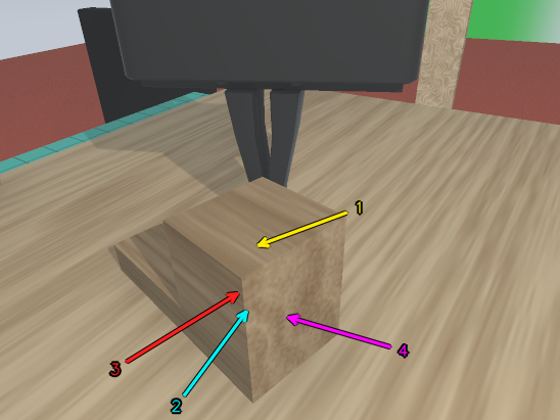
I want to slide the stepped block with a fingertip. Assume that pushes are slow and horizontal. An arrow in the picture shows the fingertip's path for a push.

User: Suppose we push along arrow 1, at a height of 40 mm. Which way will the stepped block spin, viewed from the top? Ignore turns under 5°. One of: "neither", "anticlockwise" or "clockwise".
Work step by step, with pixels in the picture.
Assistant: The push goes from (346, 212) to (259, 245).
In the picture, it goes mostly left.
The center of mass is at (235, 276). Projected to the push's height, it's at (231, 240).
The push's line passes below the center of mass.
Pushing left, below the center of mass, turns it clockwise.
Answer: clockwise
